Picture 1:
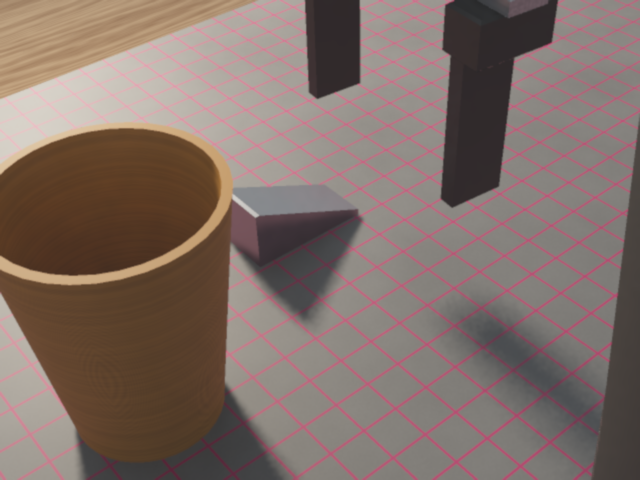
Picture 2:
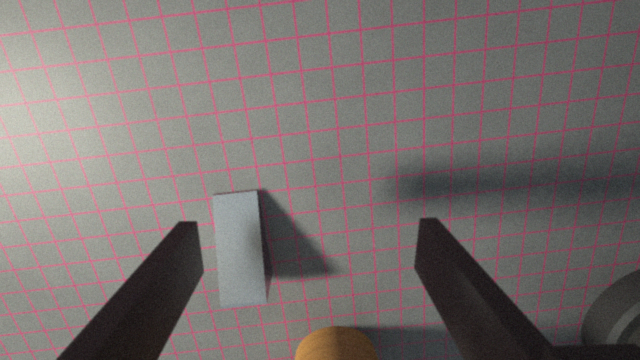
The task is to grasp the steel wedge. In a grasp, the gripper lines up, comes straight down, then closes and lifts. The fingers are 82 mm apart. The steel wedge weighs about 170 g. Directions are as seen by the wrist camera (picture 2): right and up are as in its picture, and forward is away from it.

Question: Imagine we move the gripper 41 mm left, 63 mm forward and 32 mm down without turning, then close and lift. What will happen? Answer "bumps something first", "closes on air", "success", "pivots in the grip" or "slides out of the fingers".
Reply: success

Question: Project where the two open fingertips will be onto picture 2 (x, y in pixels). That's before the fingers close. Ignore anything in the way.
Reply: (173, 278) and (314, 275)
